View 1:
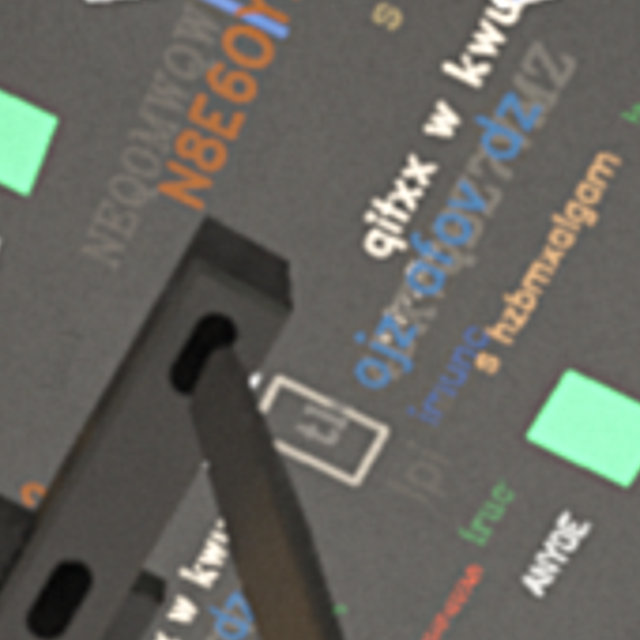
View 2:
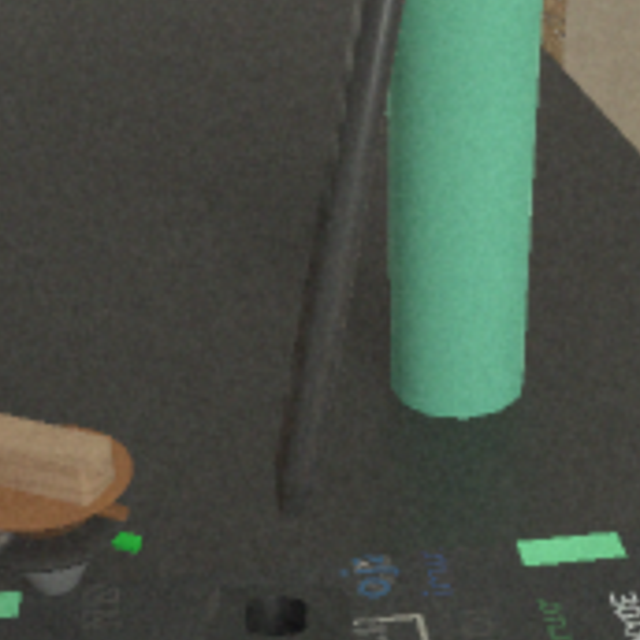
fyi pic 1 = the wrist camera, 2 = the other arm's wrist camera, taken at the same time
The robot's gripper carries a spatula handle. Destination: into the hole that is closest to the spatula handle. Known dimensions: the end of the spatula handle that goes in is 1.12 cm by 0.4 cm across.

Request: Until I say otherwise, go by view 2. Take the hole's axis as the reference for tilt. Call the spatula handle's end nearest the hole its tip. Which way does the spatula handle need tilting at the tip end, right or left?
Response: Right
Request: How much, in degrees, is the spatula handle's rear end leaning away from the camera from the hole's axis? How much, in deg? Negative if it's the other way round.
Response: 0
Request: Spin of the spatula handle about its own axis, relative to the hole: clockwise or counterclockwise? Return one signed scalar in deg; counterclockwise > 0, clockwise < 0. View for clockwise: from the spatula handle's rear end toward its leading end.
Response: 4
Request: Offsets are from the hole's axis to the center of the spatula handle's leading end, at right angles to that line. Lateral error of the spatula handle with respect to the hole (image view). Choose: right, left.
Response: Right
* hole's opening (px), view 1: [203, 354]
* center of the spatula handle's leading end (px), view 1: [211, 374]
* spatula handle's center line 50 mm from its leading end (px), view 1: [264, 527]
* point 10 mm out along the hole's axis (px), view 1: [200, 372]
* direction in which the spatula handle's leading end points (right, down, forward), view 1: [-0.23, -0.26, 0.94]
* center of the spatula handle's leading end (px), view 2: [288, 507]
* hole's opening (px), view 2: [276, 615]
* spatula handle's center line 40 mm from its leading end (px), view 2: [356, 127]
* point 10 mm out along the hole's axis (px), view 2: [276, 525]
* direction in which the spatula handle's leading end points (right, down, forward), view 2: [-0.17, 0.95, 0.25]
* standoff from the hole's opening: 11.8 mm
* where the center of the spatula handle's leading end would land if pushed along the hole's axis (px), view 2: [288, 612]
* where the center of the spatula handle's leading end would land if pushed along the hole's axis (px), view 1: [213, 354]
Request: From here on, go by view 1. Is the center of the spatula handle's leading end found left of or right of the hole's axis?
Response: right
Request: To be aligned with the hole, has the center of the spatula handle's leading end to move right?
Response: no
